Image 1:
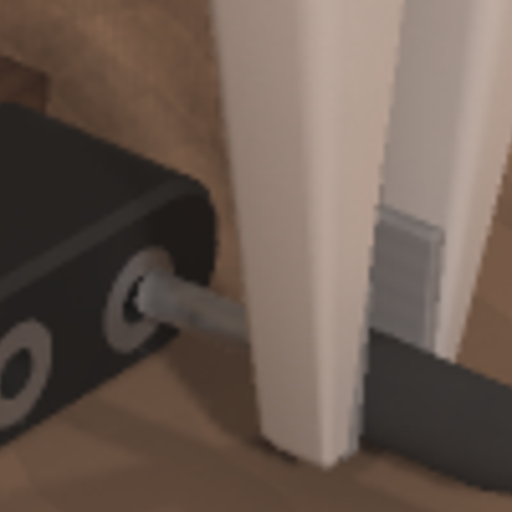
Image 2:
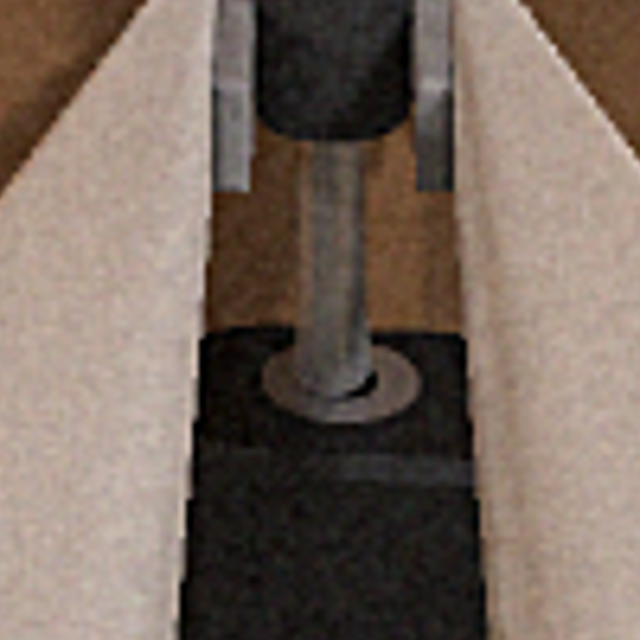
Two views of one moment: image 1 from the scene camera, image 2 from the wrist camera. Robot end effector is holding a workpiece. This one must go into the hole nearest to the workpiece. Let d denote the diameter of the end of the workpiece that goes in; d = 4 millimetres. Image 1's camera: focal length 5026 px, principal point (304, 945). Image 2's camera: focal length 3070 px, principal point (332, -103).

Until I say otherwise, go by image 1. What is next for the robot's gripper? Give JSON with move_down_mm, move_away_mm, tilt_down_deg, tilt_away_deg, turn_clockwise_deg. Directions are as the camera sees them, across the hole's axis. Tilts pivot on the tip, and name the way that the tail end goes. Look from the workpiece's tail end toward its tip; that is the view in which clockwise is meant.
{"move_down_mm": 1.0, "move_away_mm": 0.2, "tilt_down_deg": 1, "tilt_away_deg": -2, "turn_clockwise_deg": 0}
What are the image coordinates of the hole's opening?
(139, 299)
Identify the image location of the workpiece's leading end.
(144, 288)
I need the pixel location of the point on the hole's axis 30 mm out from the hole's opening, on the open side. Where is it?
(422, 426)
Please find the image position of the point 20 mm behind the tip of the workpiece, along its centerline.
(337, 371)
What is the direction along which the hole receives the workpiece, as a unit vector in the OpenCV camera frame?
[-0.80, -0.41, 0.44]
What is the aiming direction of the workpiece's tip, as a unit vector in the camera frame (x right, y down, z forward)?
[-0.82, -0.40, 0.41]
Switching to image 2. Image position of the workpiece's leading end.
(332, 385)
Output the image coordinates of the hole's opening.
(340, 380)
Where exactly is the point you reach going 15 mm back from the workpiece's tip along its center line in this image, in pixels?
(332, 157)
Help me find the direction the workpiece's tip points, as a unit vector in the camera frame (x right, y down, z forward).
[0.00, 0.93, 0.36]
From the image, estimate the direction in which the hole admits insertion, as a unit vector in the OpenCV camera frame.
[-0.04, 0.93, 0.37]
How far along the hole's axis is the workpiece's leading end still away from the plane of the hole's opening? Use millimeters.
0 mm
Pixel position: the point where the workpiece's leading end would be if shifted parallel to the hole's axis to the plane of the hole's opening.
(332, 388)
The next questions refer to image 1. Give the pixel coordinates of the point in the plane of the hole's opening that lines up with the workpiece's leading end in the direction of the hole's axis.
(142, 287)
